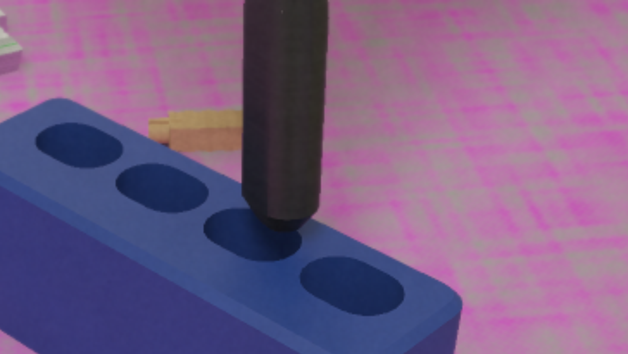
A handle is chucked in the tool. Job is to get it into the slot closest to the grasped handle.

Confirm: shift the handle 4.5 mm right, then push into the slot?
Not yet. That move goes the wrong way. Tilt the handle's back end 5° closer to the camera, pivoting on its lower end. Turn it 19° counterclockwise, as seen from its back end. Move the handle 4.5 mm left. Then guide it straight in.
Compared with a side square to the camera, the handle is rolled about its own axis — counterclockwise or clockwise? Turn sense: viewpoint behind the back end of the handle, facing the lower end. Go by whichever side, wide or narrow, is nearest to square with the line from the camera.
Counterclockwise
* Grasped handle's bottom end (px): [279, 219]
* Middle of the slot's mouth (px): [252, 234]
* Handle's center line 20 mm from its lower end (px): [282, 109]
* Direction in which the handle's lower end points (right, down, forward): [0.04, 0.79, 0.62]
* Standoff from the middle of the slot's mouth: 3.1 mm
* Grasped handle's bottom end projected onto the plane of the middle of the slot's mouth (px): [278, 234]
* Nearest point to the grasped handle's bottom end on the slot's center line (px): [253, 219]
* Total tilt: 5°
